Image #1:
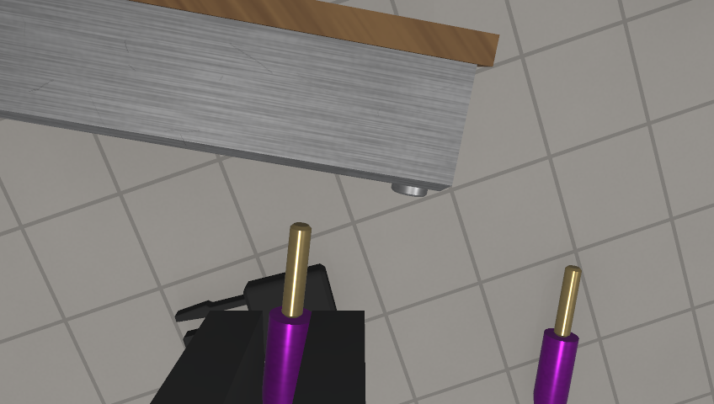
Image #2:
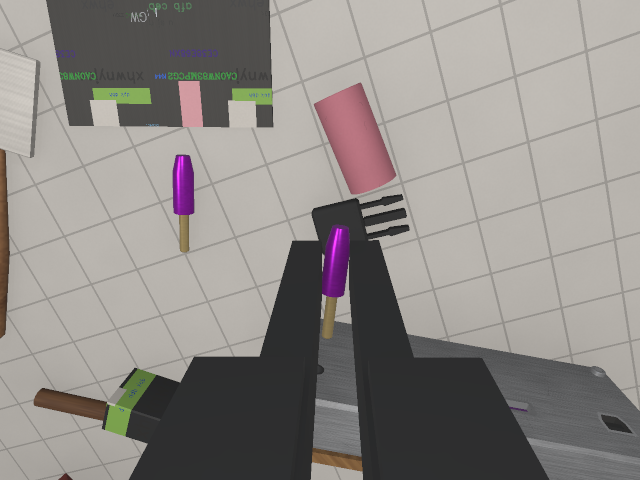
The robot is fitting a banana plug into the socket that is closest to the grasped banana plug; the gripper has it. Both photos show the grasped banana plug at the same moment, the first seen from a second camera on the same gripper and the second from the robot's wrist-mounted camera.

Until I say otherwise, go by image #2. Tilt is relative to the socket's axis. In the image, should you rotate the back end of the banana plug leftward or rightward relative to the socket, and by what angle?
Rightward, 3°
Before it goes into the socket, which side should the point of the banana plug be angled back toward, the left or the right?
It should be angled back toward the left.
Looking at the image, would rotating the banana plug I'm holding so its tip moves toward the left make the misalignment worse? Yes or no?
No
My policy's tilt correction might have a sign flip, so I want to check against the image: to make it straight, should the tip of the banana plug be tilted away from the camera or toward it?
The tip should be tilted away from the camera.
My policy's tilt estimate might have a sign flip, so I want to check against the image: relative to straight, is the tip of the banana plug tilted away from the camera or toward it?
The tip is tilted toward the camera.
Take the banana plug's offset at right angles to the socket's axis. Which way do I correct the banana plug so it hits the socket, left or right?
left
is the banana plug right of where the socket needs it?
yes
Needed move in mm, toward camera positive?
2.0 mm
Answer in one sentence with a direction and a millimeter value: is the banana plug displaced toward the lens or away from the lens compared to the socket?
It is displaced 2.0 mm away from the lens.
